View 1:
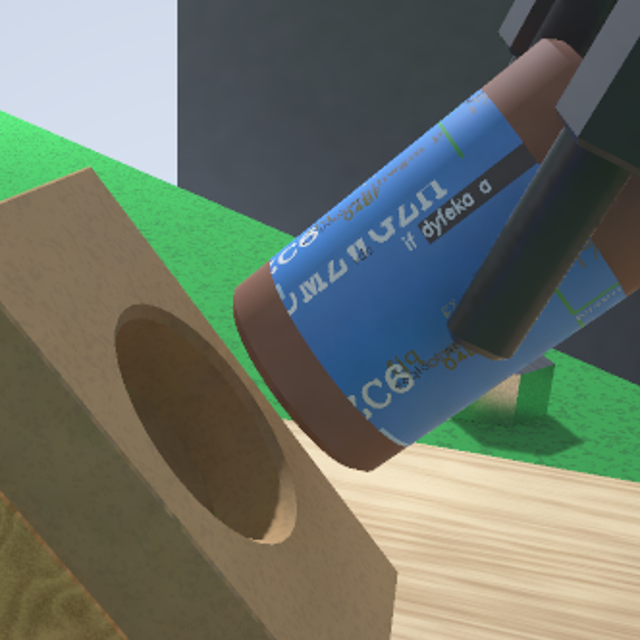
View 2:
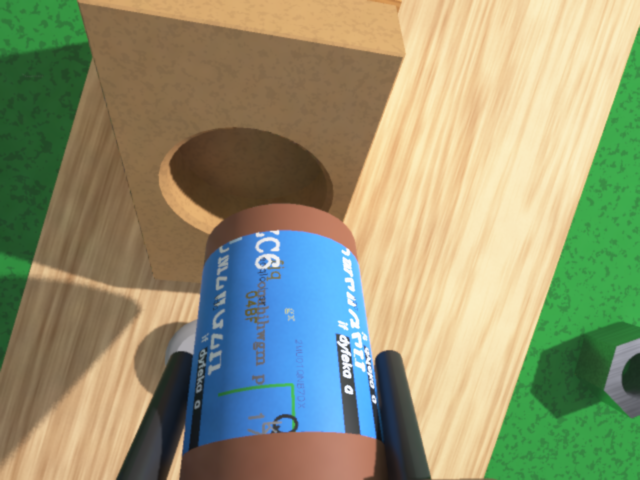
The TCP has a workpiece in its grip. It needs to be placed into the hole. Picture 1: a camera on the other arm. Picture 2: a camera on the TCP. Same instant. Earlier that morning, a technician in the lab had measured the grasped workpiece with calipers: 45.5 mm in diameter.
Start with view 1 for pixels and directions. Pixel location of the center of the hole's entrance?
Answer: (212, 421)
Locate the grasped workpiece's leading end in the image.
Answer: (300, 383)
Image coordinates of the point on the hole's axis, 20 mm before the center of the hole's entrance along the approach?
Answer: (294, 366)
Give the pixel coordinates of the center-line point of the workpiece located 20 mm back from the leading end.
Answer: (380, 323)
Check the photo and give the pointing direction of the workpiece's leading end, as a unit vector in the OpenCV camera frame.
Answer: [-0.77, 0.54, 0.34]
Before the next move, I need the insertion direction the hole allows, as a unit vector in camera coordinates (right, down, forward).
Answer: [-0.78, 0.49, 0.39]
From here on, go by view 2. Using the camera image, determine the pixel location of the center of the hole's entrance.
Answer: (248, 194)
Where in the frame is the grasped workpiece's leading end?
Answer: (281, 247)
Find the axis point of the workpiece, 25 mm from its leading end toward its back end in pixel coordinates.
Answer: (283, 321)
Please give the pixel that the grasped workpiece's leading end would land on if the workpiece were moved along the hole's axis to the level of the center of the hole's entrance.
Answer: (284, 209)
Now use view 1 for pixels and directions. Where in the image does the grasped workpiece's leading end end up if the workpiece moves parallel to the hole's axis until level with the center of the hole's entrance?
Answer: (241, 422)
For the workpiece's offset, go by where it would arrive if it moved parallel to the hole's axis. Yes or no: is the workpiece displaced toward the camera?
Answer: No
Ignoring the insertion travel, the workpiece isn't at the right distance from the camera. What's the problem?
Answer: It's too far from the camera.
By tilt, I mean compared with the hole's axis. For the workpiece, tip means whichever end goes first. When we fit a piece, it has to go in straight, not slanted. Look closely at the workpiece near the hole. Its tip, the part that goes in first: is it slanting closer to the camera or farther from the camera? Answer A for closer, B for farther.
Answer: A
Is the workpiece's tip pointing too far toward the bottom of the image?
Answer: Yes
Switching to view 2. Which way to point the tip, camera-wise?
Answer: Toward the camera.
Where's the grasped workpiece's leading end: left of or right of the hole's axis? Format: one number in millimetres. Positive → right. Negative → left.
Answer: 11.9
